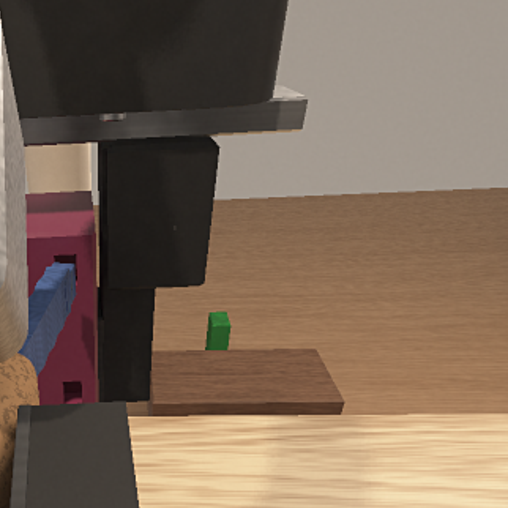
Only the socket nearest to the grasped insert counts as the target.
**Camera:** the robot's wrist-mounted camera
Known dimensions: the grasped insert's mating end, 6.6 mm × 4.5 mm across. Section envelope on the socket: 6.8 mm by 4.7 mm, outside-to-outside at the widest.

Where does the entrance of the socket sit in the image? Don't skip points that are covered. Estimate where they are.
(65,270)
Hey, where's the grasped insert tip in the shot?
(65,278)
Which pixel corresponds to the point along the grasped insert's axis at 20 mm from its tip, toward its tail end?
(38,327)
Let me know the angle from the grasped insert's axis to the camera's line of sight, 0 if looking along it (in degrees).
30 deg
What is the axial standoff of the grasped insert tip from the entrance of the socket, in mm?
4.8 mm
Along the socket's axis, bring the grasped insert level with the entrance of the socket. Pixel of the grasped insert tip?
(65,268)
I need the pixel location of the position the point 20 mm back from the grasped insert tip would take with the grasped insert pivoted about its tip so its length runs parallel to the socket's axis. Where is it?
(65,325)
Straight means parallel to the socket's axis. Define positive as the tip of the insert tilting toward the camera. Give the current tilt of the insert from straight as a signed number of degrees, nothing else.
2
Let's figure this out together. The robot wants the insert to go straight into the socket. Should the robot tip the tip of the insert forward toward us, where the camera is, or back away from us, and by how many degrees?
Back away from us, 2 degrees.
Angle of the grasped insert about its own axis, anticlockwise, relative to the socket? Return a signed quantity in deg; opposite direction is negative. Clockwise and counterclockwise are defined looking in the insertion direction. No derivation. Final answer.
0
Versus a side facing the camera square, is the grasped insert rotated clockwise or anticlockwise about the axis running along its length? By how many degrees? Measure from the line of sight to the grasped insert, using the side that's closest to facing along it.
Anticlockwise, 30 deg
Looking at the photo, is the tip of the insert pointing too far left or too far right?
It's pointing too far right.
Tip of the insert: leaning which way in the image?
Right
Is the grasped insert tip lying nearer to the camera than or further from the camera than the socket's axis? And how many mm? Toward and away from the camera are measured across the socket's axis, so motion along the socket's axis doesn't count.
Nearer, 0.5 mm
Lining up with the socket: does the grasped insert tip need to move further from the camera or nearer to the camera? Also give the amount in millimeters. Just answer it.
Further, 0.5 mm
